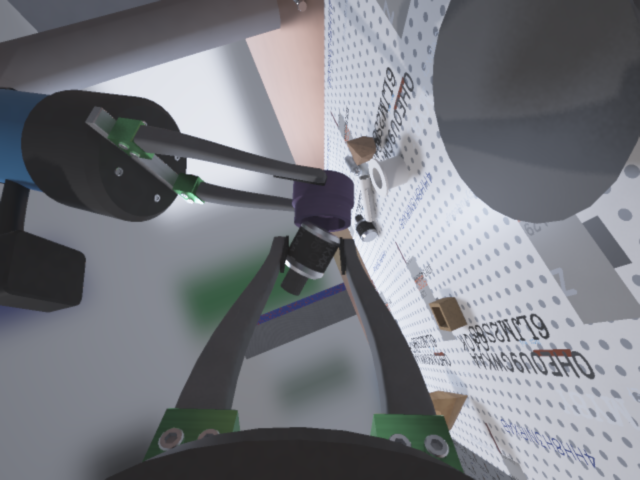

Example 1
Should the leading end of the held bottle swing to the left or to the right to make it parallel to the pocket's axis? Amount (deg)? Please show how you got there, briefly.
Leading end at (323, 229)
30 mm back along its center line: (295, 280)
If it were straight, that would be at (321, 288)
The difference has a component of 27.7 px to the left
At about 2.0 px/mm, that's 27.7 / 2.0 = 13.8 mm
Its tail end leans asin(13.8 / 30) = 27° that way, so its leading end points to the right
=> 27 degrees left
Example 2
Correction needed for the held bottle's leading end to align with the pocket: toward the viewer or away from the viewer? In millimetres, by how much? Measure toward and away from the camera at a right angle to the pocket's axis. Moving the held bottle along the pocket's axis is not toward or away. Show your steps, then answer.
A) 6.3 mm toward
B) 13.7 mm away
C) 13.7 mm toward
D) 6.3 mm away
Leading end at (323, 229), pocket at (322, 223)
Gap along the axis ≈ 5.3 mm
Pushed straight in, it lands at (323, 219)
Its miss has a component of 4.0 px toward the viewer
Scale that way ≈ 0.63 px/mm
Offset = 4.0 / 0.63 = 6.3 mm
=> D
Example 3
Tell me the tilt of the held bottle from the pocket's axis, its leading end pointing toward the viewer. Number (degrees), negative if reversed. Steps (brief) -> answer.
If it were straight, the held bottle would be seen about 72° from end-on
It's seen about 93° from end-on
Its tail end leans 93 - 72 = 21° away from the viewer, so its leading end points toward the viewer
=> 21
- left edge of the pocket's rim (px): (299, 223)
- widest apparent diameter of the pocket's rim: 46 px
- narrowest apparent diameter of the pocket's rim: 15 px
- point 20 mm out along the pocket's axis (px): (321, 260)
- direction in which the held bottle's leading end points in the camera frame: [0.49, -0.87, -0.09]
